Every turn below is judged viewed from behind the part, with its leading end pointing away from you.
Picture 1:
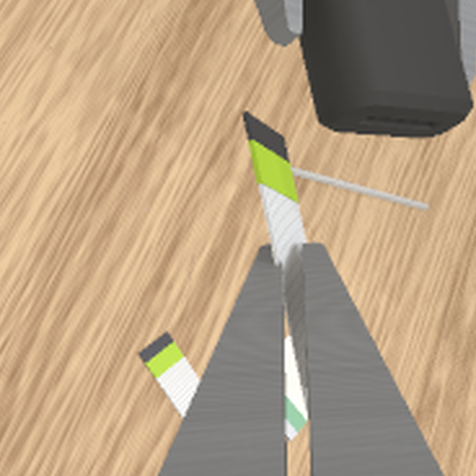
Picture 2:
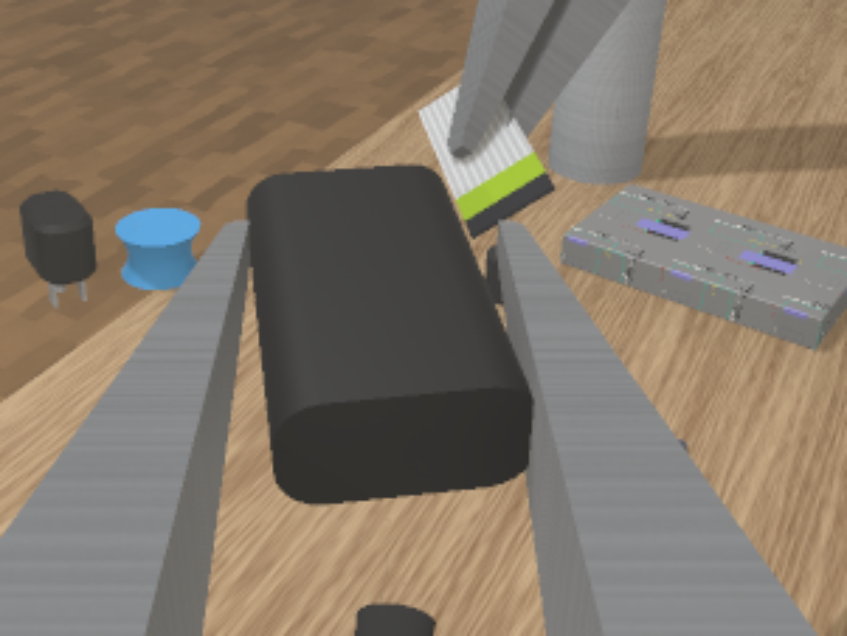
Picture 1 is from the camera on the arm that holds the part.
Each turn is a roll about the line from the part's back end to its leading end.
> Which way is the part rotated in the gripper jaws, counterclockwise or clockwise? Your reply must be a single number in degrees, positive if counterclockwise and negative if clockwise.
22
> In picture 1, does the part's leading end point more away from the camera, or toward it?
Away
